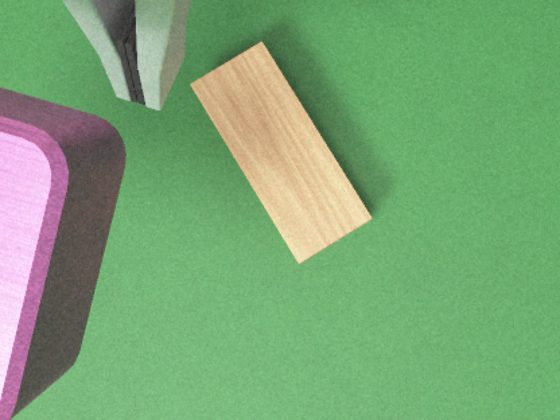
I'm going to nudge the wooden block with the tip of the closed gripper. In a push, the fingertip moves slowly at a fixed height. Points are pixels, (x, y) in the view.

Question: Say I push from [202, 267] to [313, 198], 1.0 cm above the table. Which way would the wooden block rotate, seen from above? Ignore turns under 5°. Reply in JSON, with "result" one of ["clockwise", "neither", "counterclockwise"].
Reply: {"result": "counterclockwise"}
